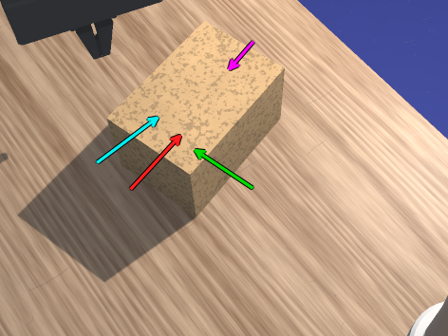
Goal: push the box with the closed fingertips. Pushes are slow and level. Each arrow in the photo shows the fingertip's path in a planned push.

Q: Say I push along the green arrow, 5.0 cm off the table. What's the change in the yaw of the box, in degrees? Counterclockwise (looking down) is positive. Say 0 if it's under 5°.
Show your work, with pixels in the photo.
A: The push goes from (251, 187) to (195, 150).
In the photo, it goes mostly left.
The center of mass is at (200, 118). Projected to the push's height, it's at (199, 113).
The push's line passes below the center of mass.
Pushing left, below the center of mass, turns it clockwise.
Answer: -21
